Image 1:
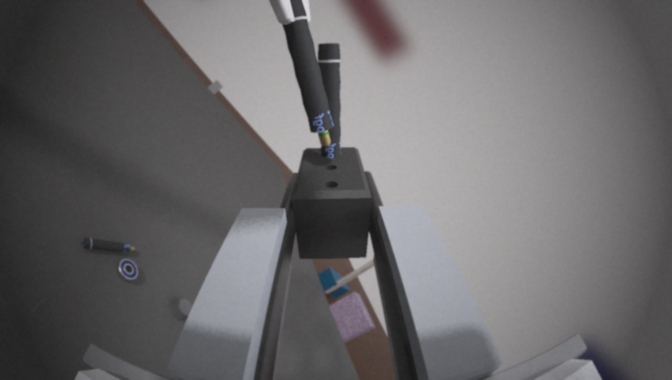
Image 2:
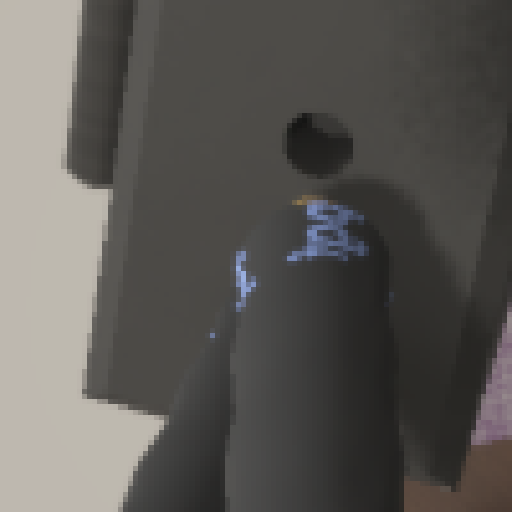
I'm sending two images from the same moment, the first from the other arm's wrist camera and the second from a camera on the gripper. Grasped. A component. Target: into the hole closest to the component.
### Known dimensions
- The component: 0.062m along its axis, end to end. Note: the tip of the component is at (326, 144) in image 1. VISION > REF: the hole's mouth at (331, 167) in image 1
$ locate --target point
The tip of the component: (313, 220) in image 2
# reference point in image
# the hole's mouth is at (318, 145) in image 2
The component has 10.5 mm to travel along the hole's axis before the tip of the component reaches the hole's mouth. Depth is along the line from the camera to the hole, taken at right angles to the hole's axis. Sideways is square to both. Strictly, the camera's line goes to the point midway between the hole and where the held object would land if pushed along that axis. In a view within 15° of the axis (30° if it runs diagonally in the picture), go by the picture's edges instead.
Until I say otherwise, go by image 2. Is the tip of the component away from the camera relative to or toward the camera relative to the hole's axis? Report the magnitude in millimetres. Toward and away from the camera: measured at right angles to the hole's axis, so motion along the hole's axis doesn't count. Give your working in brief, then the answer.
Image 2: leading end at (313, 220), hole at (318, 145)
Image 1: leading end at (326, 144), hole at (331, 167)
Let g be the gap along the axis, d the offset away from image 2's camera, and s the offset to the right in image 2
s ≈ 2.1 mm
In image 2 it looks 4.6 mm out along the axis: 0.43 g + 0.9 d - 0.01 s = 4.6
In image 1 it looks 9.8 mm out along the axis: 0.9 g + 0.42 d + 0.11 s = 9.8
Solving: g = 10.6 mm, d = 0.1 mm
Final answer: 0.1 mm away
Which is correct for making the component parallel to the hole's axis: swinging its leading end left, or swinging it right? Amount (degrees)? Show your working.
Leading end at (313, 220)
30 mm back along its center line: (315, 454)
If it were straight, that would be at (207, 439)
The difference has a component of 102.5 px right
At about 17.71 px/mm, that's 102.5 / 17.71 = 5.8 mm
Its tail end leans asin(5.8 / 30) = 11° that way, so its leading end points left
Final answer: 11° right
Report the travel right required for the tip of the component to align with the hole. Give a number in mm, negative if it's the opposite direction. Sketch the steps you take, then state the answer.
Leading end at (313, 220), hole at (318, 145)
Gap along the axis ≈ 10.5 mm
Pushed straight in, it lands at (343, 159)
Its miss has a component of 29.1 px right
Scale that way ≈ 14.02 px/mm
Offset = 29.1 / 14.02 = 2.1 mm
Final answer: -2.1
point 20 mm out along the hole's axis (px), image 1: (330, 124)
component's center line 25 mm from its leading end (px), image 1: (311, 88)
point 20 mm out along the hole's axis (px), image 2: (256, 265)
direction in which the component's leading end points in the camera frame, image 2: [0.00, -0.47, 0.88]
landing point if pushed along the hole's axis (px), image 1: (326, 166)
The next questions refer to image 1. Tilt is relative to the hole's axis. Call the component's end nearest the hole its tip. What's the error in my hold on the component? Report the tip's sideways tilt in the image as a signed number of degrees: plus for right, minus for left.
12°
